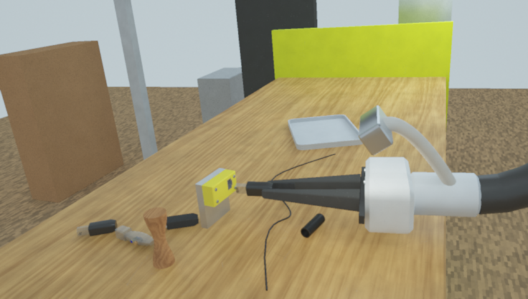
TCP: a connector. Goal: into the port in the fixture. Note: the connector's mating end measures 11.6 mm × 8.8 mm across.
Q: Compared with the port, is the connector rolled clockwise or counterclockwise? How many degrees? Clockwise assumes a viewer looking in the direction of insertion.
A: Unclear from this view: probably between 4.0° clockwise and 45.0° counterclockwise. A closer look or another angle would help.

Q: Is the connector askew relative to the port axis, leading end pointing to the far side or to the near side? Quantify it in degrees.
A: near side, 13.4°

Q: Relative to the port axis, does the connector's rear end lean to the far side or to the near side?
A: far side

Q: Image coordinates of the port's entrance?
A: (229, 184)

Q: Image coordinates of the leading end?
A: (236, 188)

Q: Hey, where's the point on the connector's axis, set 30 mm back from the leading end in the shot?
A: (258, 188)

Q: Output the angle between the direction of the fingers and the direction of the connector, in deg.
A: 0.0°

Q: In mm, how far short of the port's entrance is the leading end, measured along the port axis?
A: 11 mm

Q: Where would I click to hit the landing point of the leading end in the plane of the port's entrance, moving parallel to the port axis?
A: (228, 187)

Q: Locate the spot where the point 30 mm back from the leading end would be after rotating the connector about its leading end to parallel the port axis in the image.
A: (256, 191)
